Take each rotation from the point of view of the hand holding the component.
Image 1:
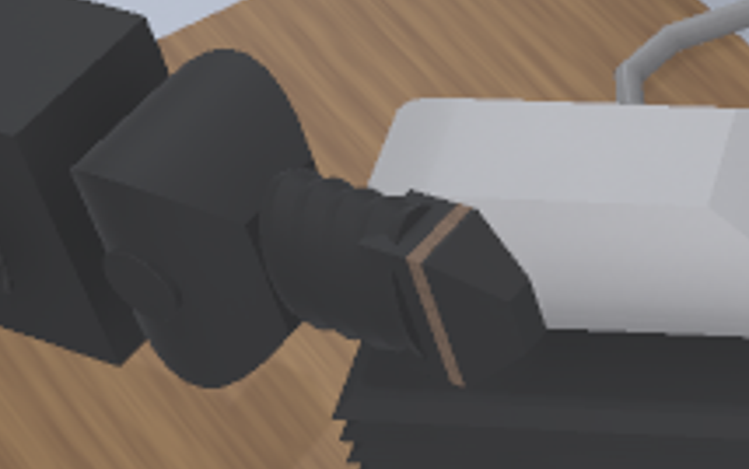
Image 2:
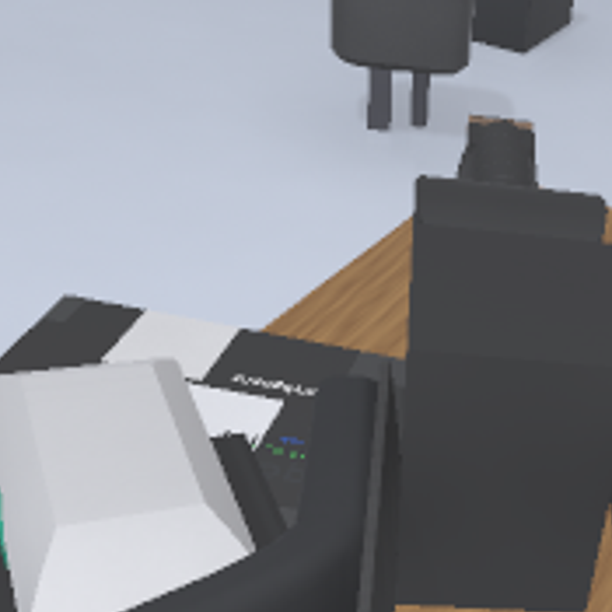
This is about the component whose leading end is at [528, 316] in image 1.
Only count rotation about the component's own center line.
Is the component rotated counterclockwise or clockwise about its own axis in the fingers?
Clockwise
